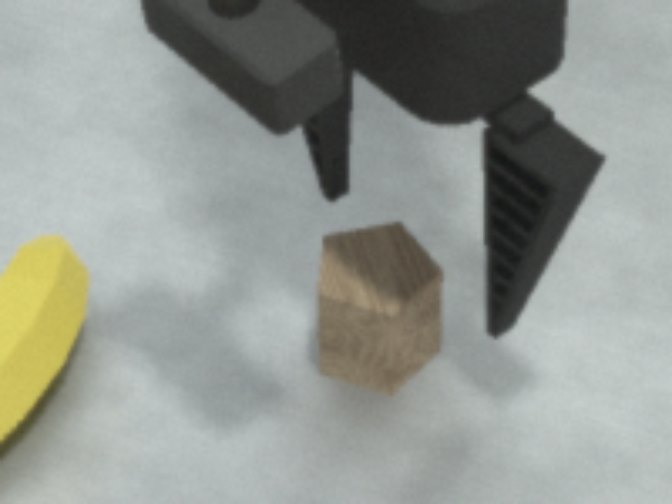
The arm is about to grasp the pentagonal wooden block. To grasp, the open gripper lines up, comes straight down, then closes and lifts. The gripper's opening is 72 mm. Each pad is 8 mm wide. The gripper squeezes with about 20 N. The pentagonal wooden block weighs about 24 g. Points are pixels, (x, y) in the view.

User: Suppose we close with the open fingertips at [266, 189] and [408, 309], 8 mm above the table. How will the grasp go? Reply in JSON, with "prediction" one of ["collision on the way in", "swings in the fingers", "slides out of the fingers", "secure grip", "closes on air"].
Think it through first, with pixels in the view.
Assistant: Way in: a finger hits the pentagonal wooden block at [417, 242].
Answer: {"prediction": "collision on the way in"}
